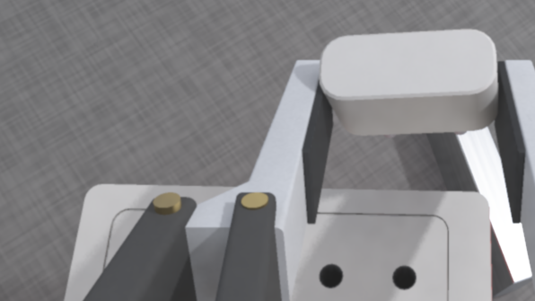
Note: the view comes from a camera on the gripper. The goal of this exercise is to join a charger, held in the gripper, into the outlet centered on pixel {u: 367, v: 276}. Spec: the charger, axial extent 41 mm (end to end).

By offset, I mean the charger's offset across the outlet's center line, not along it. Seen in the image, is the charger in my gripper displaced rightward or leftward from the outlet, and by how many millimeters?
Rightward, 17.8 mm
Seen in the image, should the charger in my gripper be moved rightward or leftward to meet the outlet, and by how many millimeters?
Leftward, 17.8 mm
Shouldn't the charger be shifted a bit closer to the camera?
Yes
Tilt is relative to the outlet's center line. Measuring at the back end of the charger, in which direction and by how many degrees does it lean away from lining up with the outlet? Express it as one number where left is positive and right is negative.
+7°
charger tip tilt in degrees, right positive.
7
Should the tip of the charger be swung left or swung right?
It should be swung left.
